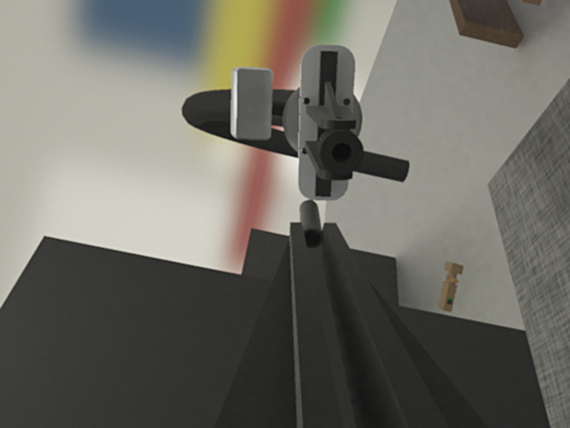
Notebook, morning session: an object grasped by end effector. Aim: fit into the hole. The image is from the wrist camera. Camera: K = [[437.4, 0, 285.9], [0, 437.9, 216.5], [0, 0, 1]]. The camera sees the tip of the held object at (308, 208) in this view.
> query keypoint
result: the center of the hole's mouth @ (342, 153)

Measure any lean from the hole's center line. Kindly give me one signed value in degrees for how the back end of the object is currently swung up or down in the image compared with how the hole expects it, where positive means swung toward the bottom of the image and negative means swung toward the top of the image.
+5.0°
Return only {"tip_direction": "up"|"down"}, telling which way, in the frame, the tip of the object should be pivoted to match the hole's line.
{"tip_direction": "down"}
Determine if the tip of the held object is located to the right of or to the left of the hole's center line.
left
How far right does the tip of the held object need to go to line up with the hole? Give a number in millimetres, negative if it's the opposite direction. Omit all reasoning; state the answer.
14
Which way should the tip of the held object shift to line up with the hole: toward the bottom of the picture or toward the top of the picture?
up
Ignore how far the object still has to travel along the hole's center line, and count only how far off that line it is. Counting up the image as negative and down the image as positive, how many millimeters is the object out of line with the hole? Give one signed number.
+21 mm
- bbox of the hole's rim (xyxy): [332, 143, 351, 162]
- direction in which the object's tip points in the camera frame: [0.01, -0.37, 0.93]
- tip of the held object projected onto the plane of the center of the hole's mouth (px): (308, 201)
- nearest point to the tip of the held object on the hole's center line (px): (344, 157)
